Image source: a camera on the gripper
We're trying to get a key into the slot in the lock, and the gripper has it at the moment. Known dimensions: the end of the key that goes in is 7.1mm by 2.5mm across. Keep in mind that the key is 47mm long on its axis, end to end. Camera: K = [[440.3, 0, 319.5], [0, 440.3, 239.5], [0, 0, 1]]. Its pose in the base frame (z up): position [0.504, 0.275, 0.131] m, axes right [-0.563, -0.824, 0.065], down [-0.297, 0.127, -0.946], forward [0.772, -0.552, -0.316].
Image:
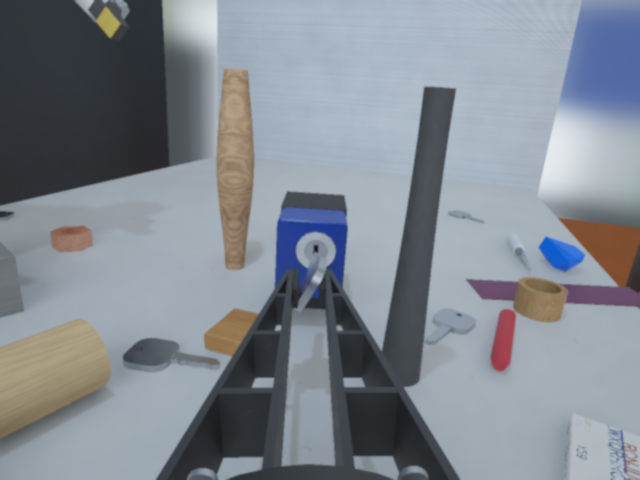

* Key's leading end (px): (315, 254)
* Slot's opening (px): (315, 251)
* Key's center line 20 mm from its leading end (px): (312, 269)
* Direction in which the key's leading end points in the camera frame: [0.06, -0.32, 0.94]
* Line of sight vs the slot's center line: 20 degrees
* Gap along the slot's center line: 10 mm
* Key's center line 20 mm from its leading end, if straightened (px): (314, 269)
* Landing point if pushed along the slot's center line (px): (316, 248)
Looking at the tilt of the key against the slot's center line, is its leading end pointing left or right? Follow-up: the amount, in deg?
3 degrees right
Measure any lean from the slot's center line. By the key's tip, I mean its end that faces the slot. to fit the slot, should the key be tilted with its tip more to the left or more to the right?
left
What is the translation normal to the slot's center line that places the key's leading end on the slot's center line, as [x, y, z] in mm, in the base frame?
[0.1, 0.1, -1.8]
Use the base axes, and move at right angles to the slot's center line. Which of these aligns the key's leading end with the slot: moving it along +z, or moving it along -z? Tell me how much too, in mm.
2 mm -z
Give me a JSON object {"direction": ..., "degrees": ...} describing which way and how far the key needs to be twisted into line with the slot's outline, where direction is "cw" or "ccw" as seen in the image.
{"direction": "ccw", "degrees": 27}
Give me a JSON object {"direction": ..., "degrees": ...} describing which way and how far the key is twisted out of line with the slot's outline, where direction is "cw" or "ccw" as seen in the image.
{"direction": "cw", "degrees": 27}
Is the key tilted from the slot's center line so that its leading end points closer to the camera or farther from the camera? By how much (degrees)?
1 degree closer
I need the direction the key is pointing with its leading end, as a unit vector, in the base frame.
[0.79, -0.62, 0.01]
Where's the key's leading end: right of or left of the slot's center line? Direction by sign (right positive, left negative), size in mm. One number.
0
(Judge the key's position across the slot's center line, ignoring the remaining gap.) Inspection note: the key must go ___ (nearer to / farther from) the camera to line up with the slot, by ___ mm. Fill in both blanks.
Farther from, 2 mm
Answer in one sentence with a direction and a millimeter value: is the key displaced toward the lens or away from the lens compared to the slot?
It is displaced 2 mm toward the lens.
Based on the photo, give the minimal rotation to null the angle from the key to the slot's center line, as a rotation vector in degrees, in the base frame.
[0, 0, 3]
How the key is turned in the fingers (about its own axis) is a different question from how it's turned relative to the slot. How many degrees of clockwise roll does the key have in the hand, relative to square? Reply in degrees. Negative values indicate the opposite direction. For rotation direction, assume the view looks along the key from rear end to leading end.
30
